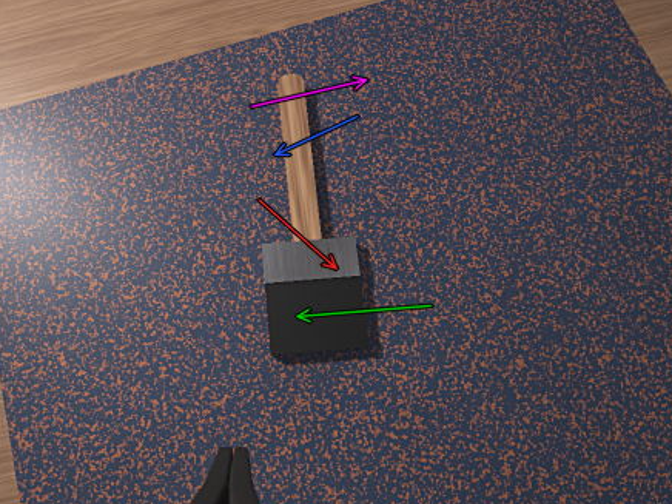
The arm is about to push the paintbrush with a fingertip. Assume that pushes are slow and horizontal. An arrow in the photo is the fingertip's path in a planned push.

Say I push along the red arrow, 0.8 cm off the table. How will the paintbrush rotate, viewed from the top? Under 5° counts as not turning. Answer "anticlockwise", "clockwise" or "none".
none
